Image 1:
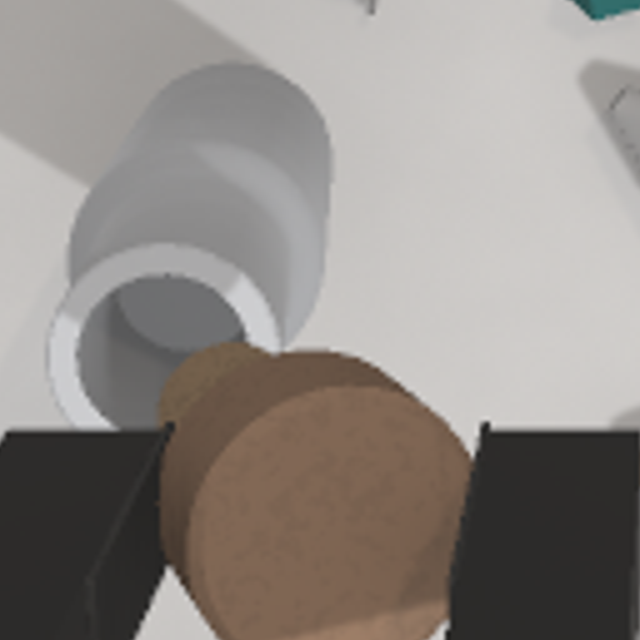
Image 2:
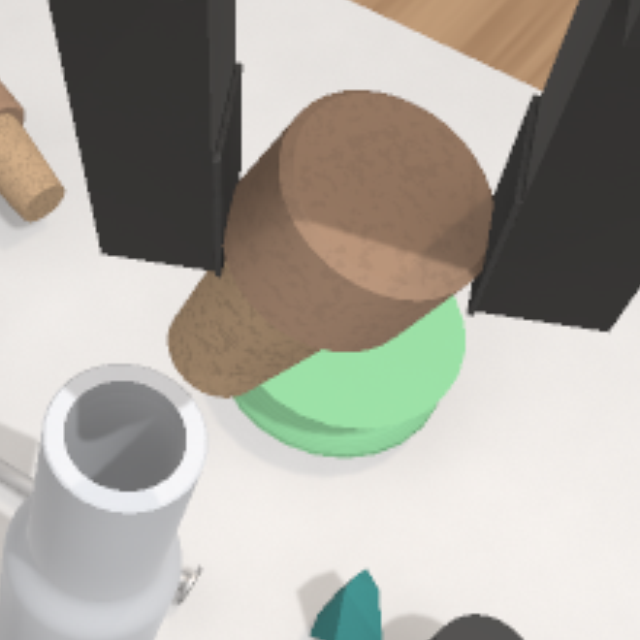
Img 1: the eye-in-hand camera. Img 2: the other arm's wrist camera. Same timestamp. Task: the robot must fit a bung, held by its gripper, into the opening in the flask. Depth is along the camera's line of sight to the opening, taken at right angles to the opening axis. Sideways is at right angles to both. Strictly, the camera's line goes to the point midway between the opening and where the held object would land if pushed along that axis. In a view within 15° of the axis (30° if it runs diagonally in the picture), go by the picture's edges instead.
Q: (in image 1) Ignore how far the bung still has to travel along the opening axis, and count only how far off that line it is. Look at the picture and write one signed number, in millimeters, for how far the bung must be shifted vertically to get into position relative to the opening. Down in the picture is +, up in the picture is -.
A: +1.2 mm

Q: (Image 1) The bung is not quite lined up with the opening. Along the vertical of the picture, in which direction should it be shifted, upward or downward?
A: Downward

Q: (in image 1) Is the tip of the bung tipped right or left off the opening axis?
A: left

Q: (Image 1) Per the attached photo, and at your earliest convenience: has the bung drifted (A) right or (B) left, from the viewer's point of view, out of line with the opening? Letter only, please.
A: A

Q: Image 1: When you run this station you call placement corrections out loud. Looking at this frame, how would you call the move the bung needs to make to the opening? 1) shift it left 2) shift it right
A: 1
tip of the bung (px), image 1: (228, 411)
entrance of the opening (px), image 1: (163, 356)
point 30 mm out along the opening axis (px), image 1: (135, 436)
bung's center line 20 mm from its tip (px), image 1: (281, 470)
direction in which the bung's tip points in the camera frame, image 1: [-0.41, -0.09, 0.91]
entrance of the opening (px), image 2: (124, 435)
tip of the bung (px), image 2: (216, 348)
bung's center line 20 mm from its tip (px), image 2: (296, 276)
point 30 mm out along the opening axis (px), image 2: (153, 330)
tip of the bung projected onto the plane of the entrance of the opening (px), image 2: (182, 442)
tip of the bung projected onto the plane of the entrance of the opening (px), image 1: (243, 342)
